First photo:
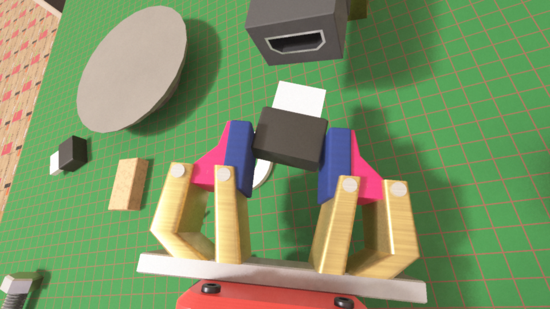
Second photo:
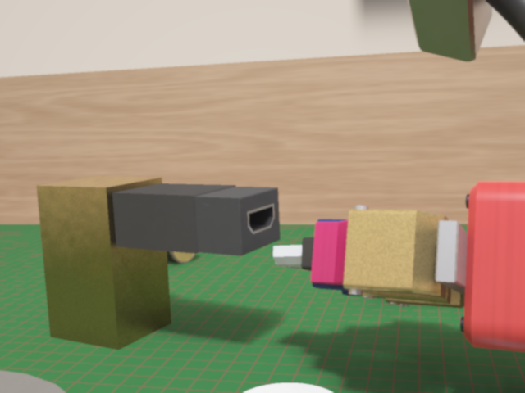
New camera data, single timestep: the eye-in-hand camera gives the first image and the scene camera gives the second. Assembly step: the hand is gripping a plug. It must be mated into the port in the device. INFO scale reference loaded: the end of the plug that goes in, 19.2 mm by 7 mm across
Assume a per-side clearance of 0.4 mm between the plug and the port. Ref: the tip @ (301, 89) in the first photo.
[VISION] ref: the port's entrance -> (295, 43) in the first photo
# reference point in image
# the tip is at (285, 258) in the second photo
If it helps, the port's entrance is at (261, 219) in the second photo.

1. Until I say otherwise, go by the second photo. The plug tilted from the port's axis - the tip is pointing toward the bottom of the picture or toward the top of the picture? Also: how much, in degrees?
Down, 6°
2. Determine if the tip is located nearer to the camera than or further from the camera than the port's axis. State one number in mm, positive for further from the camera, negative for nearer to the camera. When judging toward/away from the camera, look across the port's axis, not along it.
3.1
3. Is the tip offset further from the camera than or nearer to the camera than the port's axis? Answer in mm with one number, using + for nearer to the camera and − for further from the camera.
-3.1
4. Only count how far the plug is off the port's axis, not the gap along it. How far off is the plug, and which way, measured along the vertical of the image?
15.1 mm toward the bottom
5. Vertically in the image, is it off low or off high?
Low
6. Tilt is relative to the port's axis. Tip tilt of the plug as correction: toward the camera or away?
As correction, the tip should be tilted 4° toward the camera.
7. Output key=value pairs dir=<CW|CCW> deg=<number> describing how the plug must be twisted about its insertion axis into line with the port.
dir=CCW deg=20
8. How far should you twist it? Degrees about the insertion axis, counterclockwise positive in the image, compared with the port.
+20
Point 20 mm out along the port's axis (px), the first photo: (287, 90)
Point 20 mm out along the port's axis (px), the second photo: (305, 221)
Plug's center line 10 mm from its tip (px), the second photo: (307, 257)
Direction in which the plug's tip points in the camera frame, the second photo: [-0.84, 0.07, 0.54]
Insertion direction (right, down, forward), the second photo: [-0.87, -0.03, 0.49]
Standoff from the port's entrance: 10.4 mm
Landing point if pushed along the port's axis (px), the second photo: (262, 256)
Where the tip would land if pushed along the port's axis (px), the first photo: (305, 68)
